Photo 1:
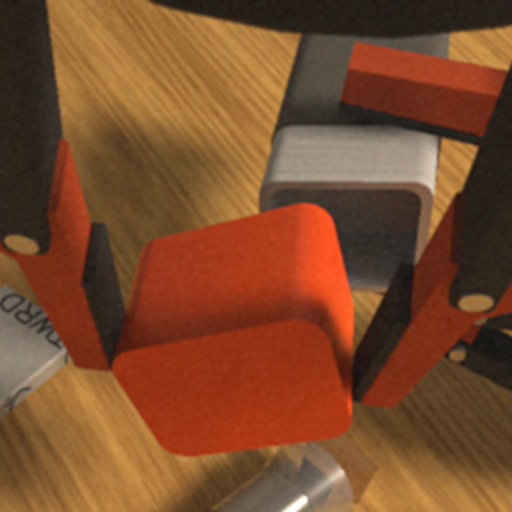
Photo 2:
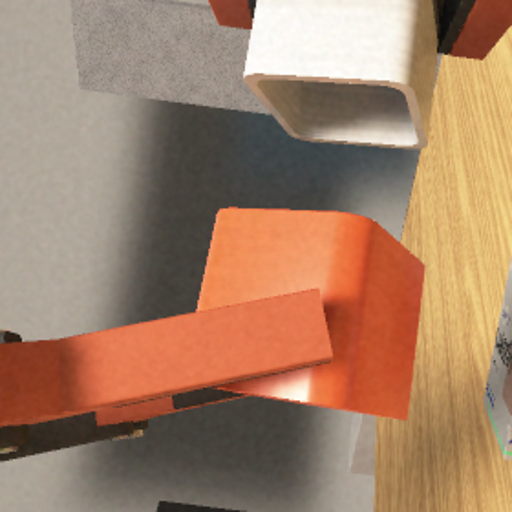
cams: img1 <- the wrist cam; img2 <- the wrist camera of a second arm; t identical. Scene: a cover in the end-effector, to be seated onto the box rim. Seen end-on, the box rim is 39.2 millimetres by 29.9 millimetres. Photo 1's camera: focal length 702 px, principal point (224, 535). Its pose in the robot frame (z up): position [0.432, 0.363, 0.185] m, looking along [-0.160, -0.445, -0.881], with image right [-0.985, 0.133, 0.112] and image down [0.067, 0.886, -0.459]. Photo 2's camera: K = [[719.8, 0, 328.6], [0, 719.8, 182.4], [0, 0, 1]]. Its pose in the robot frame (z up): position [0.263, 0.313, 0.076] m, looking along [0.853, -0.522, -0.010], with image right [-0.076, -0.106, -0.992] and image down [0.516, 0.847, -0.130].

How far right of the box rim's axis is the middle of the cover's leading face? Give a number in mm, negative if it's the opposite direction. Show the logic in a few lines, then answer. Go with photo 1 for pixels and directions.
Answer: Leading end at (248, 285), box rim at (342, 240)
Gap along the axis ≈ 21.6 mm
Pushed straight on, it lands at (264, 224)
Its miss has a component of 79.5 px left
Scale that way ≈ 4.19 px/mm
Offset = 79.5 / 4.19 = 19.0 mm
So: -19.0
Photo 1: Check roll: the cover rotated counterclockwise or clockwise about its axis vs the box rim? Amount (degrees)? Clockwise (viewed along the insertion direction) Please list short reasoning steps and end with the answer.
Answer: Across its leading end, its midline runs from (161, 304) to (343, 265)
Matched to the box rim, that would run from (155, 288) to (345, 282)
So it's rolled about 12° counterclockwise
So: counterclockwise, 12°
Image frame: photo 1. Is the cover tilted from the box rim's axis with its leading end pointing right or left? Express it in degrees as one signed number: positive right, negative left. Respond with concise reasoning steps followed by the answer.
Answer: Leading end at (248, 285)
30 mm back along its center line: (235, 386)
If it were straight, that would be at (221, 386)
The difference has a component of 14.0 px right
At about 4.92 px/mm, that's 14.0 / 4.92 = 2.8 mm
Its rear end leans asin(2.8 / 30) = 5° that way, so its leading end points left
So: -5
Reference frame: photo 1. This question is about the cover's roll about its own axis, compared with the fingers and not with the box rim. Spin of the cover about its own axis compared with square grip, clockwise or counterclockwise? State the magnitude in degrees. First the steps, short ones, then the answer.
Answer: Across its leading end, its midline runs from (161, 304) to (343, 265)
Square in the fingers, that would run from (153, 273) to (343, 298)
So it's rolled about 23° counterclockwise
So: counterclockwise, 23°
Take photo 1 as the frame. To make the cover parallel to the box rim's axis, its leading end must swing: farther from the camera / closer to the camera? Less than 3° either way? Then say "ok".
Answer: ok
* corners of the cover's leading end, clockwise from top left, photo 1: (129, 244), (327, 195), (357, 324), (187, 355)
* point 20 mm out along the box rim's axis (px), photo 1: (332, 298)
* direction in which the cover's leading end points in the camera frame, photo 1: [0.10, -0.86, 0.50]
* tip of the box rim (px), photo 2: (343, 115)
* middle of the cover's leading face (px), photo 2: (327, 240)
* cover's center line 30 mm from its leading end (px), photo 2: (303, 387)
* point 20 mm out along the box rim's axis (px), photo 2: (329, 218)
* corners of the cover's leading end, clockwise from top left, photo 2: (205, 206), (366, 212), (432, 270), (299, 261)
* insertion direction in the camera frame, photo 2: [0.14, -0.97, 0.21]
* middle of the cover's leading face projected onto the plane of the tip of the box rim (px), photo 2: (341, 142)
